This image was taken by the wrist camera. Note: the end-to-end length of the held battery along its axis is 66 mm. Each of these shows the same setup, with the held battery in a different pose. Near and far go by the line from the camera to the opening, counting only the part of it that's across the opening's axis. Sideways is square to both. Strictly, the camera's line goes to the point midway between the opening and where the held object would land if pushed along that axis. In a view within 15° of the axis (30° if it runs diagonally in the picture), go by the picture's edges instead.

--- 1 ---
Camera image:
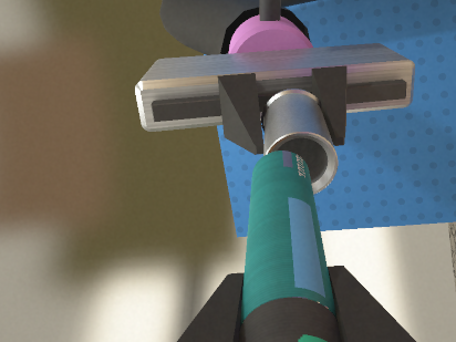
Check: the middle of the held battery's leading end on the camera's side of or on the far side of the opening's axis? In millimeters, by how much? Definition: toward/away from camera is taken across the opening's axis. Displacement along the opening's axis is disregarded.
Camera's side, 1.7 mm
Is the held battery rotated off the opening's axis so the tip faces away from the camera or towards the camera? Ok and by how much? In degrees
0°
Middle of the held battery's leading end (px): (280,175)

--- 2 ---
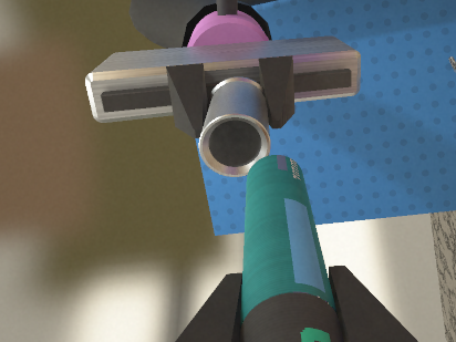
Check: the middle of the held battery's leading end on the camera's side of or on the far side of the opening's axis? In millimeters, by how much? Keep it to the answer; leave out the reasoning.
Far side, 3.1 mm
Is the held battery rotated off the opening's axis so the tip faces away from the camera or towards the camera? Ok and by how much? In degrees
Away, 2°
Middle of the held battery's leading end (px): (275,179)

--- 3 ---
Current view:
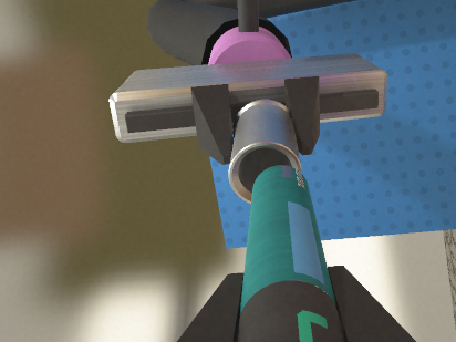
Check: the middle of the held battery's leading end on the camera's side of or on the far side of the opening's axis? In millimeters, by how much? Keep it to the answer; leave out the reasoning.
Far side, 0.7 mm
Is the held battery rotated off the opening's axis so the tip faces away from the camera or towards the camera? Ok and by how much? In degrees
Away, 7°
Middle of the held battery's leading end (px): (280,191)

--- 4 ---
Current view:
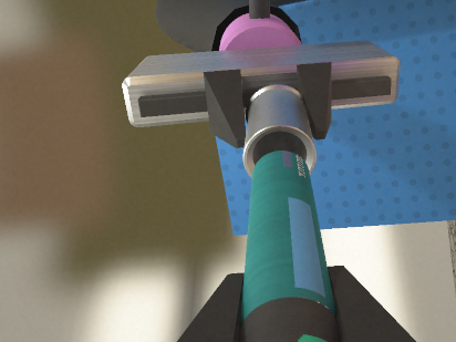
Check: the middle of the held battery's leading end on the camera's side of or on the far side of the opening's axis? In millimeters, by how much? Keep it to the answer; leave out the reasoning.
0.0 mm
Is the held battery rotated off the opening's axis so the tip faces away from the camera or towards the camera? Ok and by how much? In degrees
0°
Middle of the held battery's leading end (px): (280,175)

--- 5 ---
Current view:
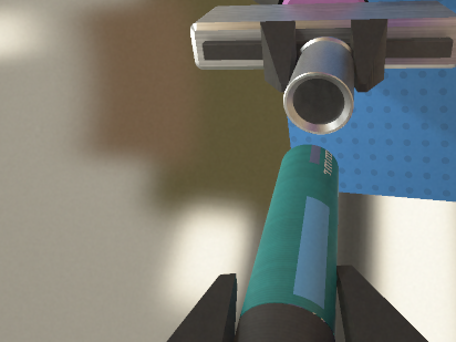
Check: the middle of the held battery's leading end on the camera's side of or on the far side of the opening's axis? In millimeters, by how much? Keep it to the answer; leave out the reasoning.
Far side, 10.7 mm
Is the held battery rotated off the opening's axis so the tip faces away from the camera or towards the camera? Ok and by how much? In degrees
Away, 2°
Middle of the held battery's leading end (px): (309,168)

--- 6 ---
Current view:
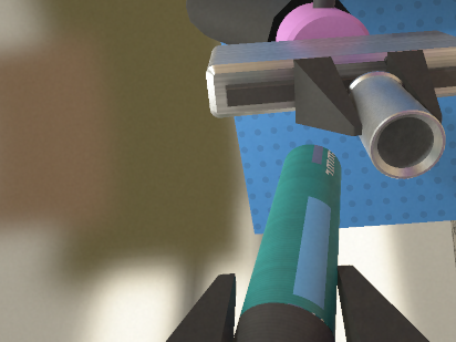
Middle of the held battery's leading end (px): (312,168)

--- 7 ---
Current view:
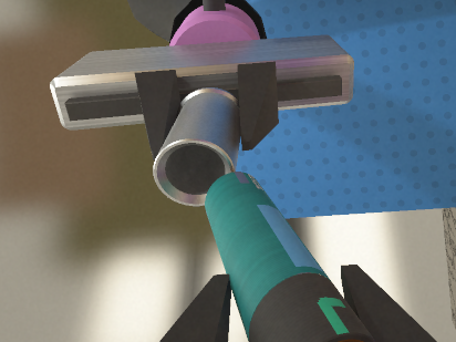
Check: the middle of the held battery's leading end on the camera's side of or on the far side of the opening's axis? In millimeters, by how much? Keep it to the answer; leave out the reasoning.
Far side, 3.9 mm
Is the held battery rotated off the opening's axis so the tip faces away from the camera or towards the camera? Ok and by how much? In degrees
Away, 17°
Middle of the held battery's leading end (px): (233,199)

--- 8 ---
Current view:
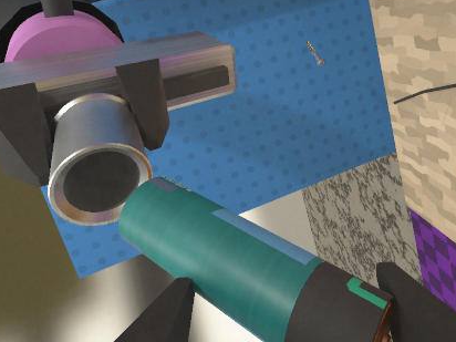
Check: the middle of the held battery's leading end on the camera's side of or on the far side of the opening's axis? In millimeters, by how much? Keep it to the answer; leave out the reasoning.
Far side, 5.3 mm
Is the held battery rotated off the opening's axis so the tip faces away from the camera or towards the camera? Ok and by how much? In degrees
Towards, 2°
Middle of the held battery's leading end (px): (149,208)
